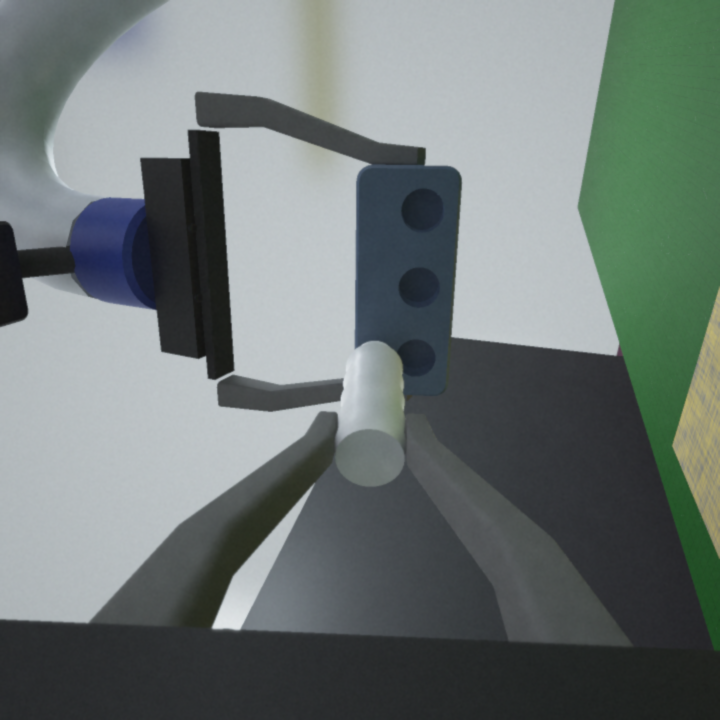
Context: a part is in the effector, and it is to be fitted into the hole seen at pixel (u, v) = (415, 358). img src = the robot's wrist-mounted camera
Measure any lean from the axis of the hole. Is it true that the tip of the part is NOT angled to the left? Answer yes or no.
no

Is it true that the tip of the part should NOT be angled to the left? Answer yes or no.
yes

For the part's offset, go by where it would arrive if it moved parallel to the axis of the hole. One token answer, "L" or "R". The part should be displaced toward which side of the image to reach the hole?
R

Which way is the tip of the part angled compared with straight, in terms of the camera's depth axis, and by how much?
Toward the camera, 6.0°
